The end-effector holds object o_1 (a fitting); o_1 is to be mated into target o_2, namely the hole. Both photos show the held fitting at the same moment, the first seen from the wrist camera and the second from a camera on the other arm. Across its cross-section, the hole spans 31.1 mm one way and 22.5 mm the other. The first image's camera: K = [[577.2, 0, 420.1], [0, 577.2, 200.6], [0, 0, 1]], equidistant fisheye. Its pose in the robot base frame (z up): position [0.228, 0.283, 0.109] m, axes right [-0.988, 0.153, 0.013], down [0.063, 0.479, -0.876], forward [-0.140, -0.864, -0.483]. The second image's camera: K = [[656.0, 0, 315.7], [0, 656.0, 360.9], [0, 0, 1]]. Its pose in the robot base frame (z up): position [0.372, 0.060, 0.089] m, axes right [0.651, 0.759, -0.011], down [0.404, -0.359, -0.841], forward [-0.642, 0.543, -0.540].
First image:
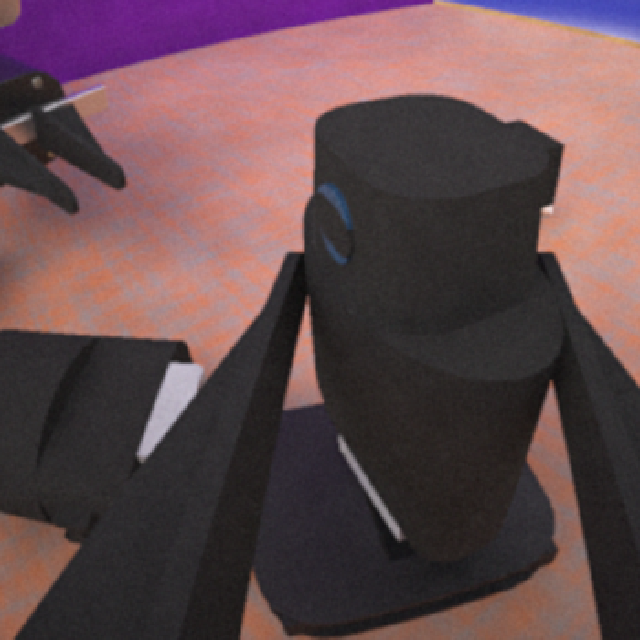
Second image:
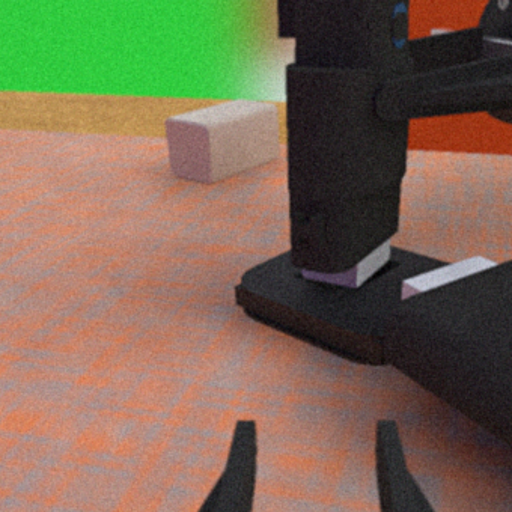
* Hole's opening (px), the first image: [417, 491]
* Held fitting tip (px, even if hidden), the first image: [405, 478]
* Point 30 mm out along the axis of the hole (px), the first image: [419, 411]
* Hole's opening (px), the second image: [348, 269]
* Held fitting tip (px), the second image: [347, 269]
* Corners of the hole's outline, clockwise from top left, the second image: [295, 275], [349, 248], [398, 263], [346, 294]
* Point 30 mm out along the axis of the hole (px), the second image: [349, 187]
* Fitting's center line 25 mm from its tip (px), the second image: [348, 198]
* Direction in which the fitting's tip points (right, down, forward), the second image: [0.00, 0.87, 0.50]
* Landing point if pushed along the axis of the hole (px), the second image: [347, 274]
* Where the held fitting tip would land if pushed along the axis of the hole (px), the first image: [405, 483]

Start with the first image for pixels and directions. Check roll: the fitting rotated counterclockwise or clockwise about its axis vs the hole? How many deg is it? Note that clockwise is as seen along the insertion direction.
13° counterclockwise

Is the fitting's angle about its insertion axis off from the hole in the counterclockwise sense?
Yes.

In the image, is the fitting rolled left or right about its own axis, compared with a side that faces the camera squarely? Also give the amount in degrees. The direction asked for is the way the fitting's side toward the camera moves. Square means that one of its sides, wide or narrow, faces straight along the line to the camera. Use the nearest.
33° right

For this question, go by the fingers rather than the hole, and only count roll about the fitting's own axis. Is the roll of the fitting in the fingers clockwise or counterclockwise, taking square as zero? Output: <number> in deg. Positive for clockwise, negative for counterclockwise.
-31

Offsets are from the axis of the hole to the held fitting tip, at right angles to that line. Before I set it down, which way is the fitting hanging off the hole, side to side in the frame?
Left

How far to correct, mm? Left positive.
-2.8 mm

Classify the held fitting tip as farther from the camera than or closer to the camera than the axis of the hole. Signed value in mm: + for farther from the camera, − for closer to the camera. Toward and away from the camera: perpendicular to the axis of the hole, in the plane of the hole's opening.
+2.3

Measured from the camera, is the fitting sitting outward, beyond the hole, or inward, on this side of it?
Outward

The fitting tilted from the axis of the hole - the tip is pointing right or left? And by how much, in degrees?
2° left

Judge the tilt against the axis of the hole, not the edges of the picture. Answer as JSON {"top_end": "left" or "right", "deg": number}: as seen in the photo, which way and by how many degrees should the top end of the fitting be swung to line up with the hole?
{"top_end": "left", "deg": 2}

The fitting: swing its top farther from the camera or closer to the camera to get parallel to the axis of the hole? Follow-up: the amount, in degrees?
2° farther

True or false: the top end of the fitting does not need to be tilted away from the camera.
False

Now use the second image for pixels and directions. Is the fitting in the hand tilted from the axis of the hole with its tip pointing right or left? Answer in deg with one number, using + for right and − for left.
0
